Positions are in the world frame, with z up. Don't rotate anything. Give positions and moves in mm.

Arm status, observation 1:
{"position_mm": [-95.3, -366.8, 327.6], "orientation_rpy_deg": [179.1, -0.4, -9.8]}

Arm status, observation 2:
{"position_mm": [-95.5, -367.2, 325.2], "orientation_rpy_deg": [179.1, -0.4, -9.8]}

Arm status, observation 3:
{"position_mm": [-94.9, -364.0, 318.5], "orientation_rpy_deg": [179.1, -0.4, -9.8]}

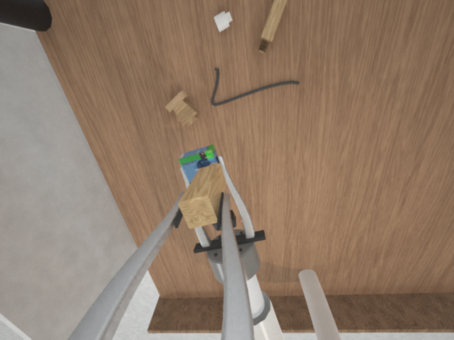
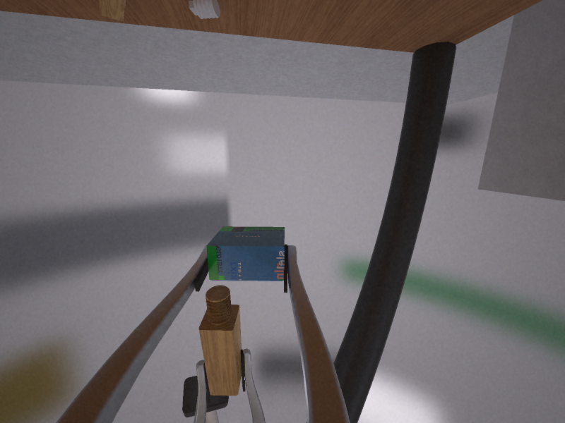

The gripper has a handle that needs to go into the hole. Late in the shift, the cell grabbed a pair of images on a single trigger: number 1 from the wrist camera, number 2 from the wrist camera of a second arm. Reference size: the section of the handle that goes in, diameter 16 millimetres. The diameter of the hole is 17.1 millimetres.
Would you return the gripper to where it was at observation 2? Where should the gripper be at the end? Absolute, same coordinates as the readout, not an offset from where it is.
[-95.5, -367.2, 325.2]
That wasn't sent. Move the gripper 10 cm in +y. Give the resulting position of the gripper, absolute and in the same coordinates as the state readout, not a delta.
[-94.9, -264.0, 318.5]
